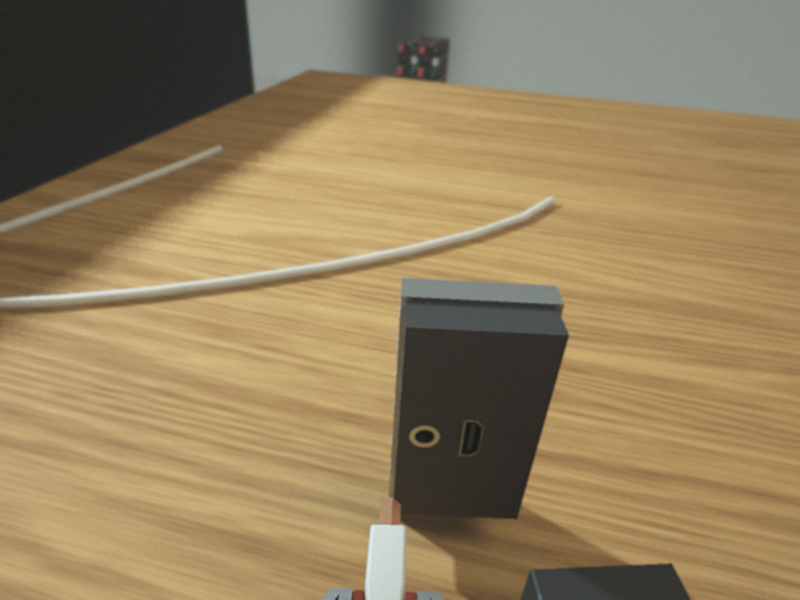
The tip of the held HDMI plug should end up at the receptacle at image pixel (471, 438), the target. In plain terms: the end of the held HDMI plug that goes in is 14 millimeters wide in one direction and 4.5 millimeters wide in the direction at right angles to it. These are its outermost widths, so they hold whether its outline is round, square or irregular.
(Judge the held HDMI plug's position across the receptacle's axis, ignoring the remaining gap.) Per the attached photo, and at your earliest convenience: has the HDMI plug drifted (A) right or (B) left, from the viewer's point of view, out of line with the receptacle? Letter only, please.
B

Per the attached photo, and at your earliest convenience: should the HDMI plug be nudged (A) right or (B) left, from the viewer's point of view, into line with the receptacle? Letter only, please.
A

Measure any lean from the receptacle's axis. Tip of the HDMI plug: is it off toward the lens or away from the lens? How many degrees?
Away from the lens, 7°

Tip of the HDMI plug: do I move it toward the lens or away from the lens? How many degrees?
Toward the lens, 7°

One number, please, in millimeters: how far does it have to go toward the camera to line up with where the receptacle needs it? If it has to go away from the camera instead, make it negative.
-16 mm

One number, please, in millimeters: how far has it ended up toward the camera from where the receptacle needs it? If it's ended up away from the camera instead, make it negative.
+16 mm
